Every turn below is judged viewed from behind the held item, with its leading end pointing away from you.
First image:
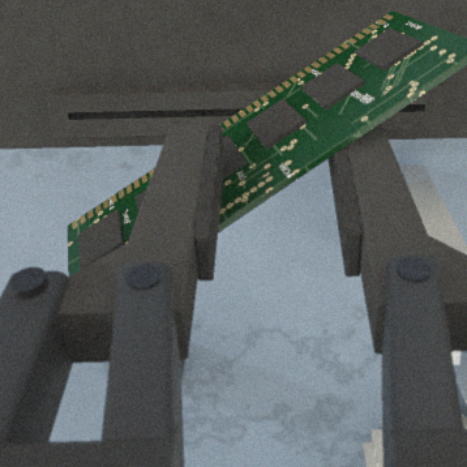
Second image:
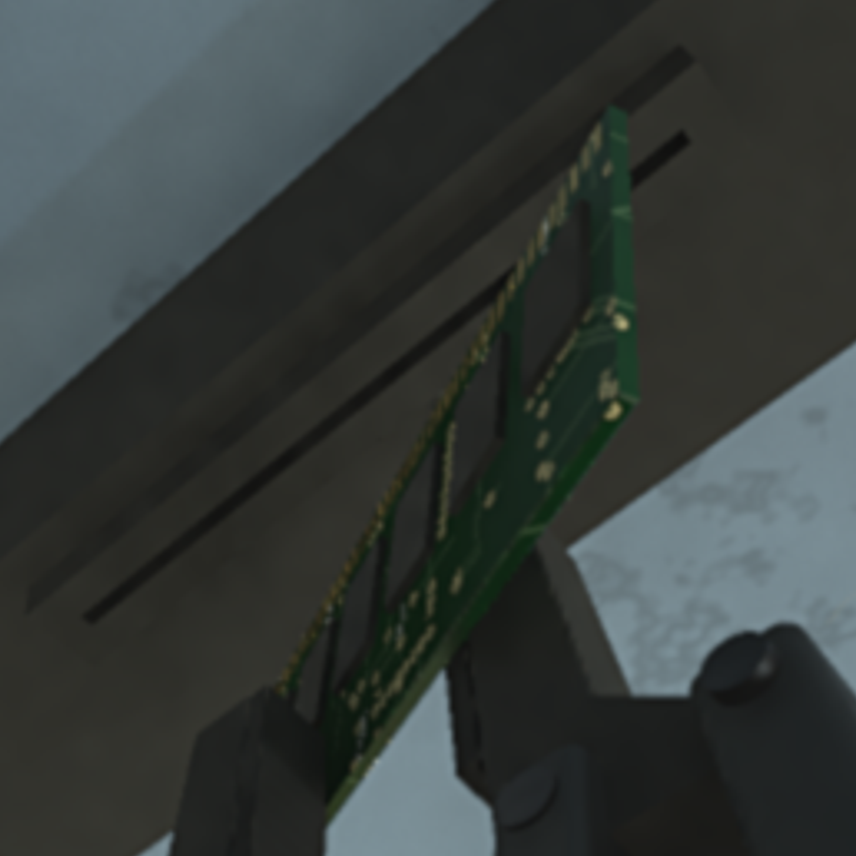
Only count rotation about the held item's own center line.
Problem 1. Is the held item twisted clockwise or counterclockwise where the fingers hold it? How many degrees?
28° counterclockwise

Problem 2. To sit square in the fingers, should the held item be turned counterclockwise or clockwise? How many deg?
28° clockwise
